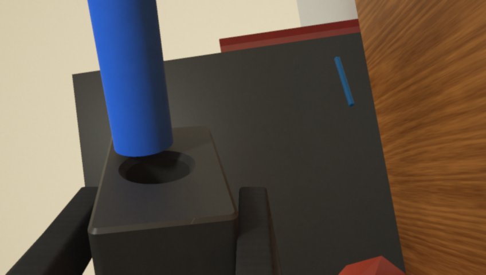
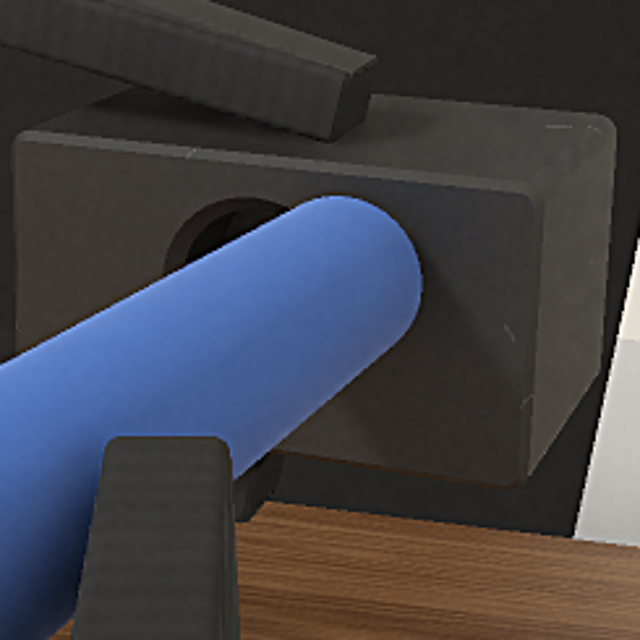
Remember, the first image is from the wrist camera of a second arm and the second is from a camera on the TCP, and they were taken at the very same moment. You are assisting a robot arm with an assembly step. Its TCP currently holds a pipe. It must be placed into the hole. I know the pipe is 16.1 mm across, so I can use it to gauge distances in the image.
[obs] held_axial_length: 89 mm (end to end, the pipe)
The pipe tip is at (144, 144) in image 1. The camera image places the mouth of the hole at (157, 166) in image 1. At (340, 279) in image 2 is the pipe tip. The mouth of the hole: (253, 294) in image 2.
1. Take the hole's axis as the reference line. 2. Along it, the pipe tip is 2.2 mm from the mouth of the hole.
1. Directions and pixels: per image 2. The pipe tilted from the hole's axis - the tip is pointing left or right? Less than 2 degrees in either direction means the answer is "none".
none

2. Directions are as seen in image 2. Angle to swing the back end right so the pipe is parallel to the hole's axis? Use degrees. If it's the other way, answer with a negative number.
-0.9

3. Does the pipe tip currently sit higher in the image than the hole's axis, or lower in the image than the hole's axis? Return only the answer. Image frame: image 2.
higher

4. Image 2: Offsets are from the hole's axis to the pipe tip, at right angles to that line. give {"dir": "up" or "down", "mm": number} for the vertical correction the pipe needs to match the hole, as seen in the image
{"dir": "down", "mm": 3.2}

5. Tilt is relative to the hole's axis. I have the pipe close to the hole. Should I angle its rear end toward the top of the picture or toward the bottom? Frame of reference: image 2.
Bottom

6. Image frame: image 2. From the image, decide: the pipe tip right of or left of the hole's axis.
right

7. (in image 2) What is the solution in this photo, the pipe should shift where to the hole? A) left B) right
A
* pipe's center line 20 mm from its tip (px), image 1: (133, 73)
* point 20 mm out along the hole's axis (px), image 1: (151, 91)
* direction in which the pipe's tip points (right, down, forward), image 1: [0.05, 0.92, 0.38]
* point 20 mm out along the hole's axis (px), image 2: (170, 354)
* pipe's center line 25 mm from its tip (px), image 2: (247, 342)
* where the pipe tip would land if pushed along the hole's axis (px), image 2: (348, 273)
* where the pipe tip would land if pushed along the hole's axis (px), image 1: (145, 151)

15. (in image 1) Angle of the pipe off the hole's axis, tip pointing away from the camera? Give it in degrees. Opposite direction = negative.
-0.9
